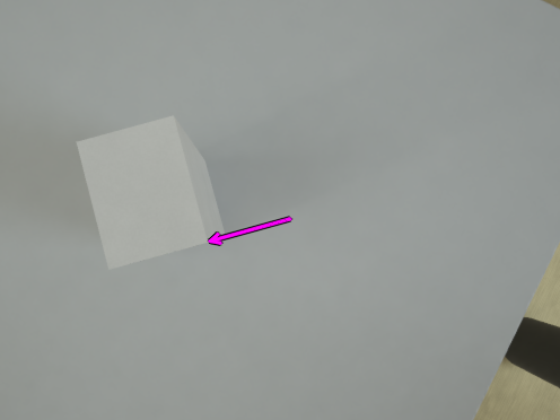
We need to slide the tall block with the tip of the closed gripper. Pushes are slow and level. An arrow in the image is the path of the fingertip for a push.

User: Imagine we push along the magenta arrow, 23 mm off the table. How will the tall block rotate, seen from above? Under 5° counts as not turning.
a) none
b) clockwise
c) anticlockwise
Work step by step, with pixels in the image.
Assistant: The push goes from (289, 219) to (210, 241).
In the image, it goes mostly left.
The center of mass is at (169, 201). Projected to the push's height, it's at (179, 204).
The push's line passes below the center of mass.
Pushing left, below the center of mass, turns it clockwise.
Answer: b
